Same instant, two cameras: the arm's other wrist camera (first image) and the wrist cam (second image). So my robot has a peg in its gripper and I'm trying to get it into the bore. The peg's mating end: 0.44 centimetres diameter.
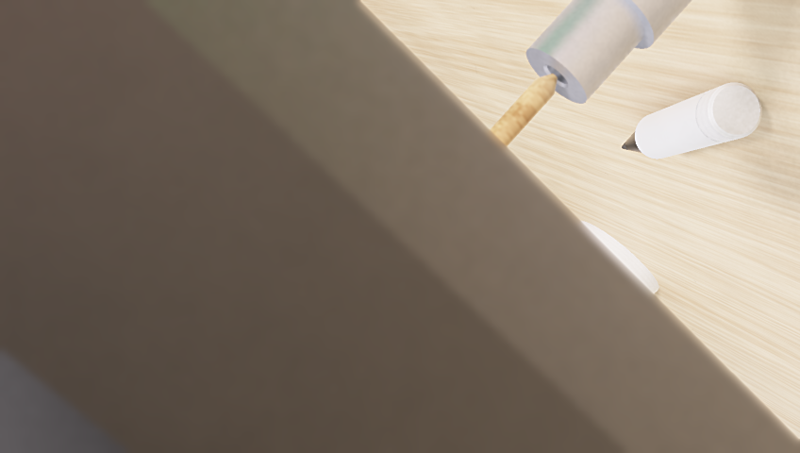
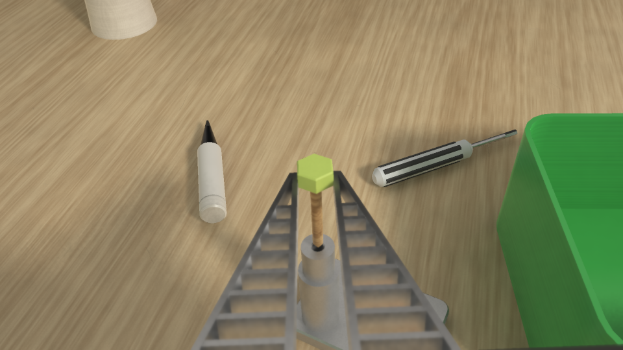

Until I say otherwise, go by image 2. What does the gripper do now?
It's lined up and straight, so slide it straight in.
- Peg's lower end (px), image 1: (554, 76)
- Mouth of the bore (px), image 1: (556, 76)
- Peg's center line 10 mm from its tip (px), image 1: (518, 116)
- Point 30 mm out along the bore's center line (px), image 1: (445, 197)
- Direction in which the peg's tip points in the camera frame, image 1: [0.67, -0.74, 0.08]
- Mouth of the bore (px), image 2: (317, 246)
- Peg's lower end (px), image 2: (318, 245)
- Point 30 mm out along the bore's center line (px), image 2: (315, 196)
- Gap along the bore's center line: 0.02 cm
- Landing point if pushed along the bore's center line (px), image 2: (318, 246)
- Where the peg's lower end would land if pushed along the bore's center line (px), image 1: (555, 75)
